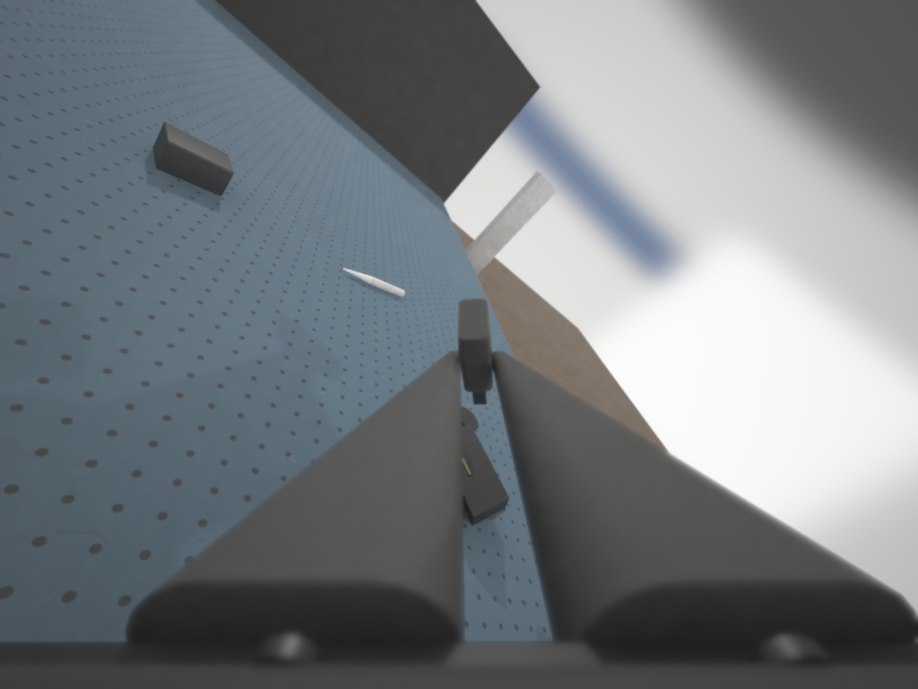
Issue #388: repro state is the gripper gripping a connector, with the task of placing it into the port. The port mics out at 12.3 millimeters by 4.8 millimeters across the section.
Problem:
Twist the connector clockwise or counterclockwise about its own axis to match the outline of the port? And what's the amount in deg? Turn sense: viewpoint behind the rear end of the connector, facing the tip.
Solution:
counterclockwise, 25°
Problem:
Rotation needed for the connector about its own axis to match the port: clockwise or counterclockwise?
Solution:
counterclockwise
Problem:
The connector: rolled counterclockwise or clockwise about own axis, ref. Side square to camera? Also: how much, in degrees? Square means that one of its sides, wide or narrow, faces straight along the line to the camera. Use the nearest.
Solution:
clockwise, 3°
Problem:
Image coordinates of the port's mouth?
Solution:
(467, 464)
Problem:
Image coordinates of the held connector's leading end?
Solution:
(479, 389)
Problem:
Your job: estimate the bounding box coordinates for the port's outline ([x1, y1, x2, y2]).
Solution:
[458, 452, 477, 477]
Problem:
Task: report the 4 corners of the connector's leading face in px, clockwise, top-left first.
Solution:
(472, 374), (485, 374), (486, 404), (473, 405)
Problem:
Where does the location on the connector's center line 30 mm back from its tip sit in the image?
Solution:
(474, 336)
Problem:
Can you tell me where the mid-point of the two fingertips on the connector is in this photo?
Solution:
(476, 358)
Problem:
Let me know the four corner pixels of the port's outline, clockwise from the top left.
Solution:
(458, 456), (466, 452), (477, 473), (469, 477)
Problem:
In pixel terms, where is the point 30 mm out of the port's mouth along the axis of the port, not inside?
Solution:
(469, 443)
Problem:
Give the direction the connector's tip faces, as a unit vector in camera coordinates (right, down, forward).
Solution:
[0.09, 0.59, 0.80]
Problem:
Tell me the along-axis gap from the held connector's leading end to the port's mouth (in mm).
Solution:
83.6 mm
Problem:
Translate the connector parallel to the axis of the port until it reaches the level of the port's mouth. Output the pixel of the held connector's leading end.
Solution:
(470, 466)
